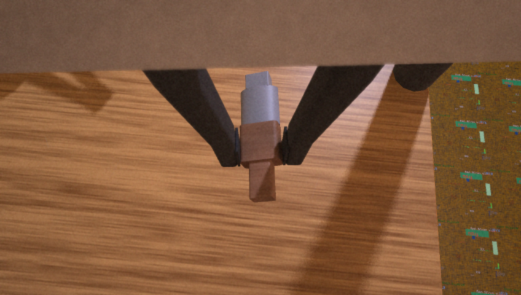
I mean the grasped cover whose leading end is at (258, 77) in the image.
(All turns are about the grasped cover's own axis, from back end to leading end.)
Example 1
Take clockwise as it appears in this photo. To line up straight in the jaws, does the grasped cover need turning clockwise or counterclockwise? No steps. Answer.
Clockwise
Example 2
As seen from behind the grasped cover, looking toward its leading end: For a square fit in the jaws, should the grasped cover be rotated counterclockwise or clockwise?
Clockwise
